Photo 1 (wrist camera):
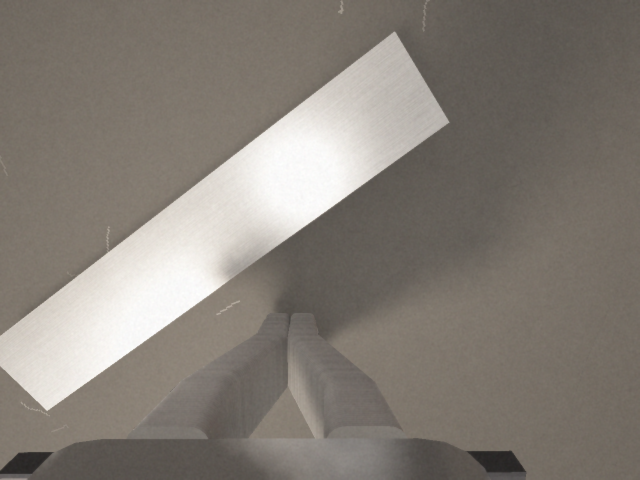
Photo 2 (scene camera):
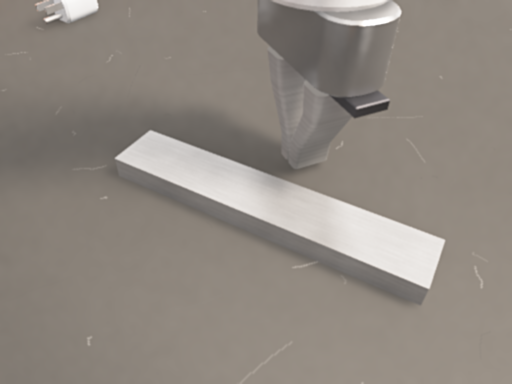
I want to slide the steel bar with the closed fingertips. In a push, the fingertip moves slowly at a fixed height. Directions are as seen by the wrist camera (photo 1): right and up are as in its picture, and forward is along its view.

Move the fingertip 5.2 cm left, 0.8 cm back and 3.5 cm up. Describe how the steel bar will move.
It slides, and turns clockwise by about 25° (seen from above).
